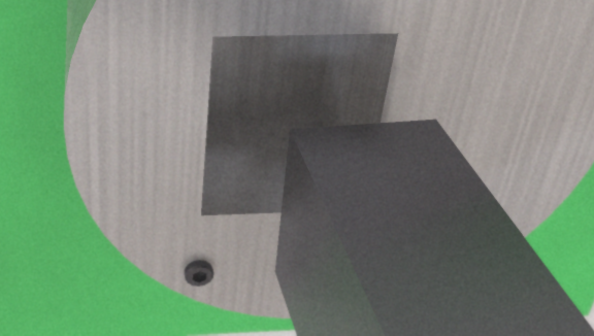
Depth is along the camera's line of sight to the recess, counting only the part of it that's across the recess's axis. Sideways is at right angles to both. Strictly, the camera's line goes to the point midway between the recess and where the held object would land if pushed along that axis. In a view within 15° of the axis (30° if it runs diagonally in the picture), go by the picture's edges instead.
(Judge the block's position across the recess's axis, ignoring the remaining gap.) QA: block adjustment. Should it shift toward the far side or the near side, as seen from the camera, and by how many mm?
Near side, 11.9 mm

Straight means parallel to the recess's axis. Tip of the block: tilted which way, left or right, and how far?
1.9° to the left

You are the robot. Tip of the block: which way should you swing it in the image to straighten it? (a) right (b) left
a

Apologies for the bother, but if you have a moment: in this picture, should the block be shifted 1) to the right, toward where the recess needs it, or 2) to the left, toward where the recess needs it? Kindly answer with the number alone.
2

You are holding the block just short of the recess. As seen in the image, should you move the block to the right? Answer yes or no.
No
